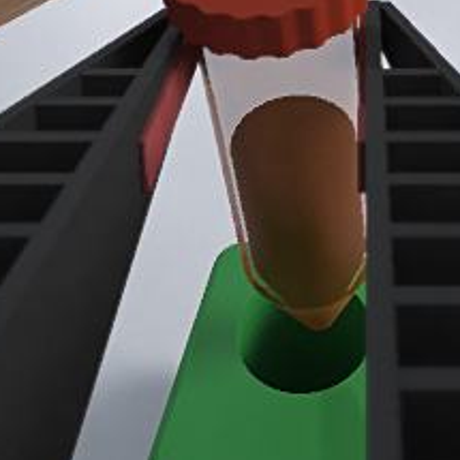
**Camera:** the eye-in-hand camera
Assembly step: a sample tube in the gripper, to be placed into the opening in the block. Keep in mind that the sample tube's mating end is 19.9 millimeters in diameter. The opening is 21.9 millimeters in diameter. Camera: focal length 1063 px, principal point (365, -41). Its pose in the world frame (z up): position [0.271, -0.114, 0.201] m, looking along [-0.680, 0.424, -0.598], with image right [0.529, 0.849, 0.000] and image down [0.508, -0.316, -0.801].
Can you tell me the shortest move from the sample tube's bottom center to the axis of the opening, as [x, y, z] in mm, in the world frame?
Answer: [-2.0, -1.8, 0.0]
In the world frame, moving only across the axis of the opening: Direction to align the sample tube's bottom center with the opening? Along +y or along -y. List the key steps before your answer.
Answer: Move right ≈ -2.5 mm, along [0.45, 0.89, 0.00]
Move farther from the camera ≈ 1.0 mm, along [-0.89, 0.45, 0.00]
y: -2.5 × 0.89 + 1.0 × 0.45 = -1.8 mm
=> -y
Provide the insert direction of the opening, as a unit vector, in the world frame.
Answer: [0.00, 0.00, -1.00]
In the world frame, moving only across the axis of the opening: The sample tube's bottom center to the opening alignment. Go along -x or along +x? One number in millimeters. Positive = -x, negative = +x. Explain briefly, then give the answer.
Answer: Move right ≈ -2.5 mm, along [0.45, 0.89, 0.00]
Move farther from the camera ≈ 1.0 mm, along [-0.89, 0.45, 0.00]
x: -2.5 × 0.45 + 1.0 × -0.89 = -2.0 mm
=> 2.0
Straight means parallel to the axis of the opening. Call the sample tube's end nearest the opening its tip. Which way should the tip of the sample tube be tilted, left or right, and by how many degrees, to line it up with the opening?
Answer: Left, 3 degrees
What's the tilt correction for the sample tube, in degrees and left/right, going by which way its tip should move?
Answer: 3° left
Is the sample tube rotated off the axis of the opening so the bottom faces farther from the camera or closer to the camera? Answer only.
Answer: Farther
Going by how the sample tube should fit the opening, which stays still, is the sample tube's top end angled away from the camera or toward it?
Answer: The top end is angled 3 degrees toward the camera.
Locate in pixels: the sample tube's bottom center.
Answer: (319, 316)
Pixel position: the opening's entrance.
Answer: (304, 331)
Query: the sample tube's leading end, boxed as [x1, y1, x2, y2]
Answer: [303, 302, 334, 330]
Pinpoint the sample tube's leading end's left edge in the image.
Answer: (303, 318)
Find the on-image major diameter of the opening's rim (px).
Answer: 135
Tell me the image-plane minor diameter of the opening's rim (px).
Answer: 117
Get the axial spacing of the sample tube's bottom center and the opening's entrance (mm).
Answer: 5.1
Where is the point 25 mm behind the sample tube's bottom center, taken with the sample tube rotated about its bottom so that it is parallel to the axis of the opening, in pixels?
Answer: (314, 212)
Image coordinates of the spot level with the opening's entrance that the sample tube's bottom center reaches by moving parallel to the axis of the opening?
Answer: (319, 335)
